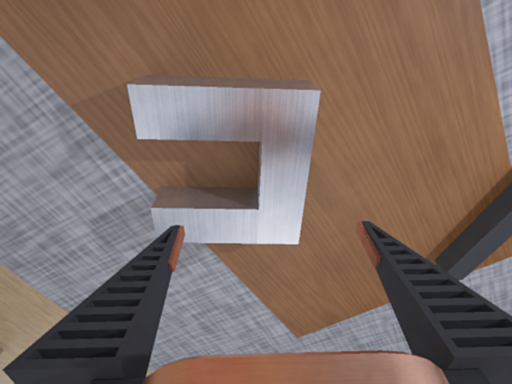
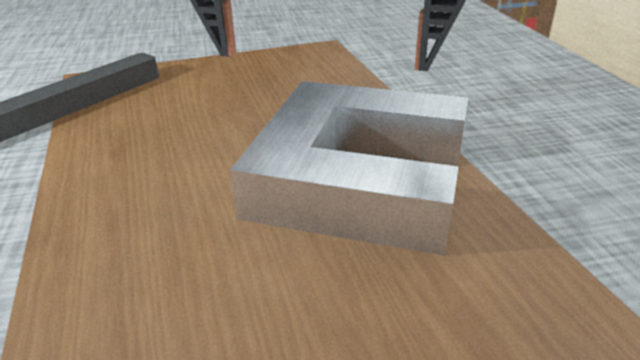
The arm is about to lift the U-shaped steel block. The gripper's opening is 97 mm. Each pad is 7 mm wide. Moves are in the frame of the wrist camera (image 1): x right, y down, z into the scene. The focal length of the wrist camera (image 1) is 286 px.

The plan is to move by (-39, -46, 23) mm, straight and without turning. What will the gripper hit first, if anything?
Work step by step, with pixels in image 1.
Path of the gripper's tip: (270, 227) to (209, 152)
Height above the table: 57 mm to 13 mm
After 42 mm, a finger hits the U-shaped steel block at (308, 170).
Answer: The U-shaped steel block

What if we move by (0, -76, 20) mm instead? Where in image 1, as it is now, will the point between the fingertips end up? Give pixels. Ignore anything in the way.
(269, 103)

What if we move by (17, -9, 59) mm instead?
(288, 206)
